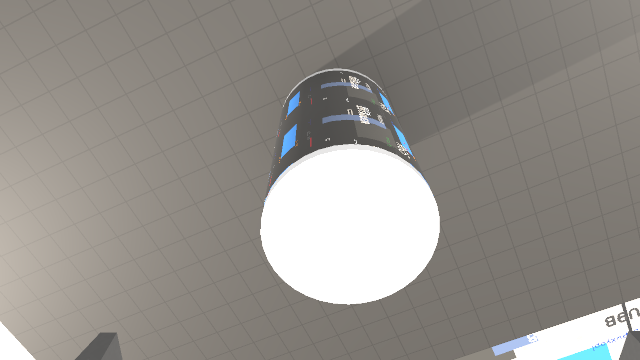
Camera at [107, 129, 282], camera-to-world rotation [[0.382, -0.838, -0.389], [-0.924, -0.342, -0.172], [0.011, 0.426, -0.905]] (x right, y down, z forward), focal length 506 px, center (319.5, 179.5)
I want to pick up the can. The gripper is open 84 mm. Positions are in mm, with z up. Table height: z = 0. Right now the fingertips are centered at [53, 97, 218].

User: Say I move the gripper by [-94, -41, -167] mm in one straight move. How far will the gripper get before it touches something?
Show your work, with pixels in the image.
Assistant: Path of the gripper's tip: [373, 351] to [335, 271]
Height above the table: 218 mm to 51 mm
After 182 mm, the body of the gripper hits the can at [275, 185].
Answer: About 182 mm

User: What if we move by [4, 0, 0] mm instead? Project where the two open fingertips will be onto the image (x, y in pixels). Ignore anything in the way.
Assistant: [126, 336] and [635, 335]

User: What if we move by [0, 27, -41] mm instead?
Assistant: [67, 188] and [430, 189]

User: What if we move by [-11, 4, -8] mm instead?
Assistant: [99, 357] and [542, 356]
